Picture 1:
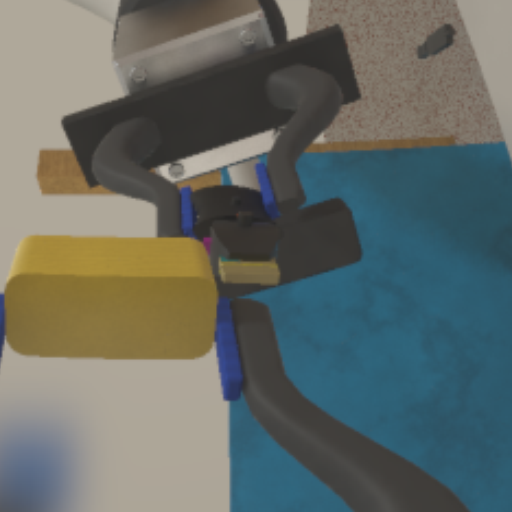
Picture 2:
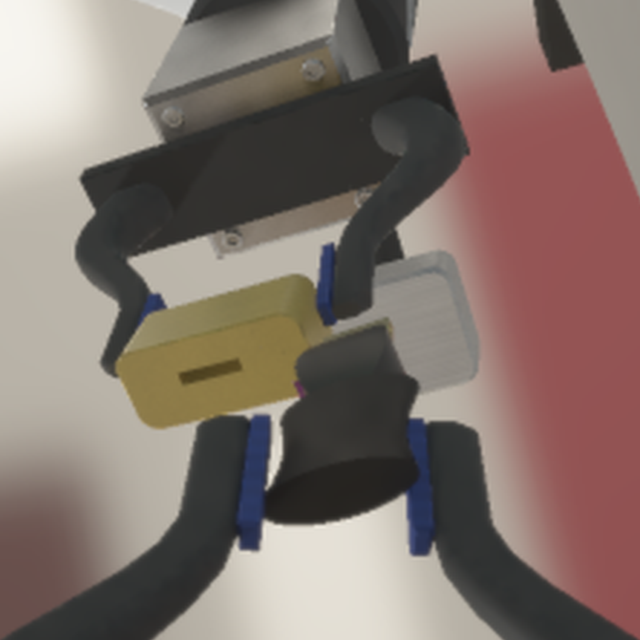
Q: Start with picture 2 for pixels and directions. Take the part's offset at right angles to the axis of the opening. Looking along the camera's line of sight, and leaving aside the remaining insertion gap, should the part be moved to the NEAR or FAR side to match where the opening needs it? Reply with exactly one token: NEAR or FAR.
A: FAR
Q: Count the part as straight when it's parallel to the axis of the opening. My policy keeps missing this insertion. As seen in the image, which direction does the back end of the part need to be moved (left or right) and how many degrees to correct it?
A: Left, 1.8 degrees
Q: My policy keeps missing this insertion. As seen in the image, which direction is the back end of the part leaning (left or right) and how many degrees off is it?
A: Right, 1.8 degrees
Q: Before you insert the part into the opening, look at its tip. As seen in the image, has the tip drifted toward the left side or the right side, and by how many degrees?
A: The left side, 1.8 degrees
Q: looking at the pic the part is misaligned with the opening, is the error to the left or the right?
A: to the right
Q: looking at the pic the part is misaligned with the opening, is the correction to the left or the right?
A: to the left
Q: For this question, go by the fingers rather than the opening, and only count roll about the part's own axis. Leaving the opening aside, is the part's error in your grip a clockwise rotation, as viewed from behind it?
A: No
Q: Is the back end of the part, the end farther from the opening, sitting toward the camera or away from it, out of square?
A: Toward the camera
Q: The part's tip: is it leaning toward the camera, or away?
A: away
